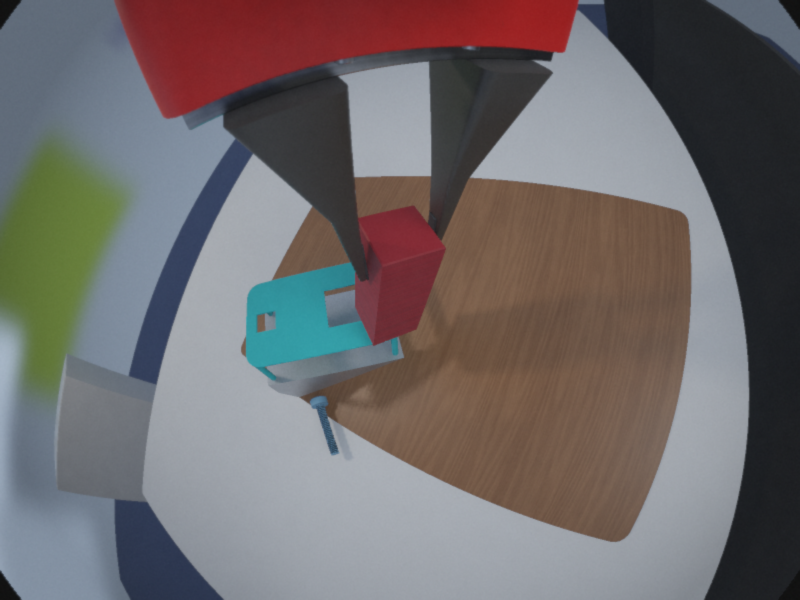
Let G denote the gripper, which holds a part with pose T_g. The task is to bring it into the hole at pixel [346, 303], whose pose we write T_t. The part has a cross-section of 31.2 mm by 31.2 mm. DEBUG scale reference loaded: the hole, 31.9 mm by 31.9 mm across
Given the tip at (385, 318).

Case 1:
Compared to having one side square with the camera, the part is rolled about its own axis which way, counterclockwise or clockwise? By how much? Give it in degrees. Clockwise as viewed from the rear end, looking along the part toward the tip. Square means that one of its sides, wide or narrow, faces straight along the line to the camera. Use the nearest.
33° counterclockwise
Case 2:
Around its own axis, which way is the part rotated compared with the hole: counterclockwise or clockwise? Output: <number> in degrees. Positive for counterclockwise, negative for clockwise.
+12
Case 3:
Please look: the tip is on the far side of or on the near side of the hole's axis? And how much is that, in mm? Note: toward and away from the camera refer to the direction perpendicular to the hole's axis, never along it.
23.5 mm to the near side
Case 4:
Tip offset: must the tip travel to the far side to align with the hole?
yes
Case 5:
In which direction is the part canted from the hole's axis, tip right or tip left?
left
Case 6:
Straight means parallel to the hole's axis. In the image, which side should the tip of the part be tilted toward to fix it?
Right
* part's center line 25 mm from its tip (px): (388, 298)
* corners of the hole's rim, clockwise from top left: (323, 290), (364, 281), (372, 317), (328, 327)
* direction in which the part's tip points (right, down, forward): [-0.12, 0.54, 0.83]
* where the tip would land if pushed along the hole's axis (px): (386, 323)
